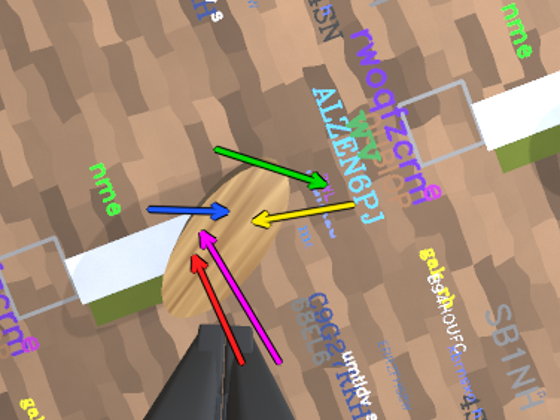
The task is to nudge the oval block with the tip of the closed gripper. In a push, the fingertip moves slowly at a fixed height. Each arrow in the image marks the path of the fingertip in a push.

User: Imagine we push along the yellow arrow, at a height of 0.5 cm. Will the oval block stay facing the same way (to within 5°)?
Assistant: No
